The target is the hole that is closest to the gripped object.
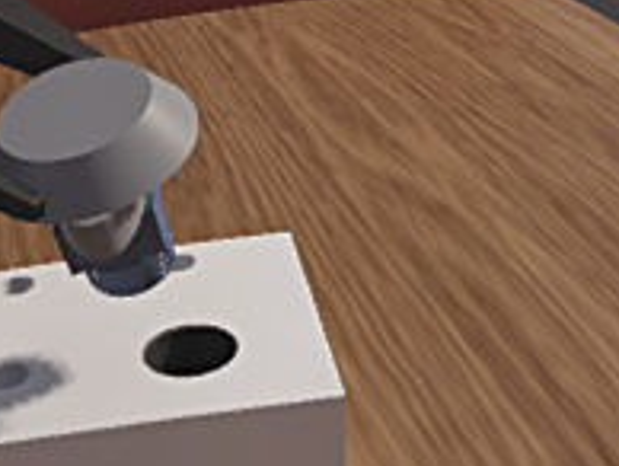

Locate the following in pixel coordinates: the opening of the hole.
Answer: (190, 349)
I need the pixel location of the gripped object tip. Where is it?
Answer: (131, 265)
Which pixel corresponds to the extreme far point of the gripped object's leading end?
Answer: (126, 236)
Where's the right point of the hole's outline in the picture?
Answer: (234, 343)
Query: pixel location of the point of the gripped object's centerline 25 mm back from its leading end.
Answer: (106, 196)
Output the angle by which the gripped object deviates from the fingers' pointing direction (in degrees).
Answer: 78.9 degrees
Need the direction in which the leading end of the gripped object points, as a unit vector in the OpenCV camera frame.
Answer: [0.16, 0.50, 0.85]
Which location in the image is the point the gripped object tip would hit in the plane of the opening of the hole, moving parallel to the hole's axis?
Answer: (143, 342)
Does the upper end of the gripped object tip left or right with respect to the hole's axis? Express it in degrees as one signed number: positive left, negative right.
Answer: 8.5
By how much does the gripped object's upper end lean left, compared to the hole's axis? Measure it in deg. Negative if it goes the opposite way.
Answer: 8.5
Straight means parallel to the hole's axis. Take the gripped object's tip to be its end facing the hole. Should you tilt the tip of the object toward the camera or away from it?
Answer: toward
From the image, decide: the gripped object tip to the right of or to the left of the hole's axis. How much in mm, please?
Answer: left, 12 mm
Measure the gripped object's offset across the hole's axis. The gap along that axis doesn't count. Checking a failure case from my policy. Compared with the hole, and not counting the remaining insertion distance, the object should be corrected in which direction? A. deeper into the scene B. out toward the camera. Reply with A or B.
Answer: B
